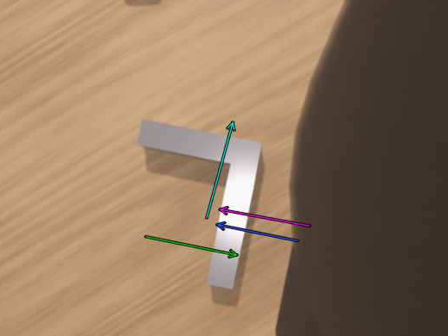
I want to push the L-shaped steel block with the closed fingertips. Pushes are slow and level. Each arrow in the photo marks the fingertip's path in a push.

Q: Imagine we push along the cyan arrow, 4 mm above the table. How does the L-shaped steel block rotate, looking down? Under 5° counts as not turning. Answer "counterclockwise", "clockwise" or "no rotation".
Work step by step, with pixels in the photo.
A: The push goes from (206, 217) to (232, 122).
In the photo, it goes mostly up.
The center of mass is at (216, 185).
The push's line passes through the center of mass.
Pushing up, through the center of mass, slides it with almost no turn.
Answer: no rotation
